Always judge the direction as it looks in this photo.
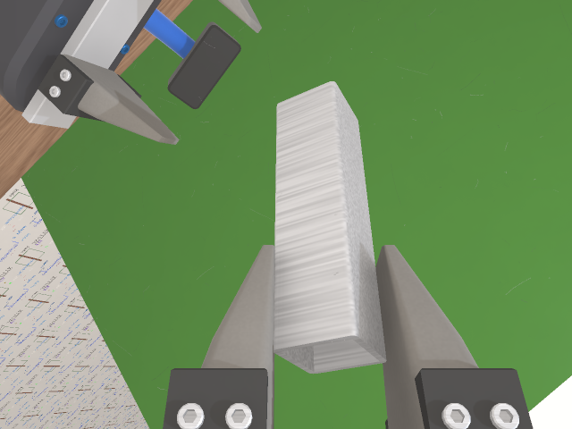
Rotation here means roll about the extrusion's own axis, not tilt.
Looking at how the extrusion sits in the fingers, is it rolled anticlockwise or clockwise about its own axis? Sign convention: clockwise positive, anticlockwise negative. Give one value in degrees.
-29
